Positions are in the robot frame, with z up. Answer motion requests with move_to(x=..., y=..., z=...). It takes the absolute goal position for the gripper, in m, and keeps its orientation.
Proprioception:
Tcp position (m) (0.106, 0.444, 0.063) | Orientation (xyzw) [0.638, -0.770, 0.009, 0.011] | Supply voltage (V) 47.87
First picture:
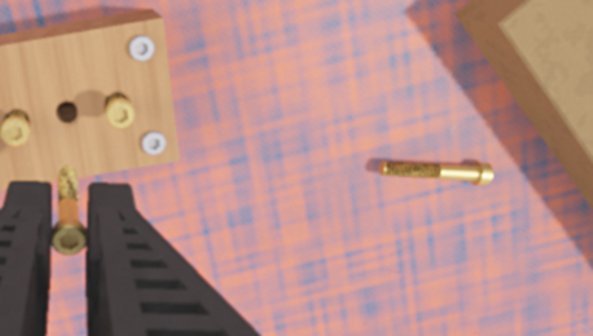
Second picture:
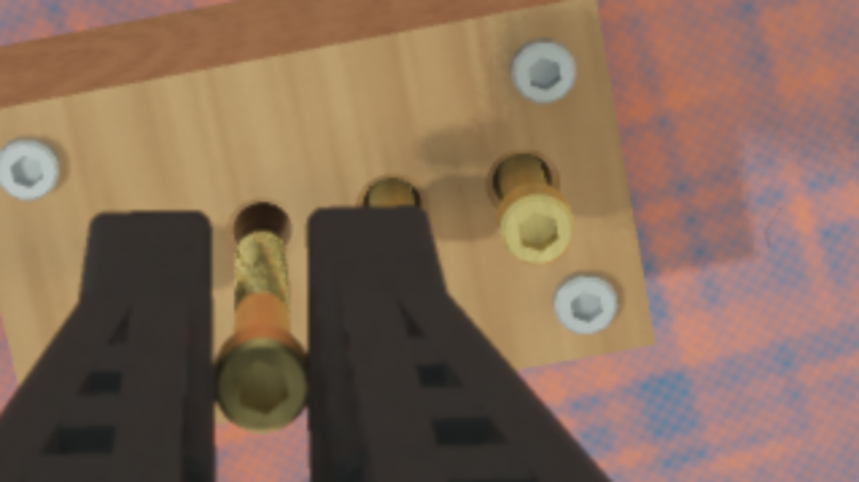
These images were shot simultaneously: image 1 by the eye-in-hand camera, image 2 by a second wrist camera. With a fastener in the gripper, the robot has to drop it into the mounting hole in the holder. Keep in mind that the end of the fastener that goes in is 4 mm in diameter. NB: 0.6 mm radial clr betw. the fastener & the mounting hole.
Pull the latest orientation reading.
[0.638, -0.770, 0.009, 0.011]

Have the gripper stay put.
move_to(x=0.106, y=0.444, z=0.063)
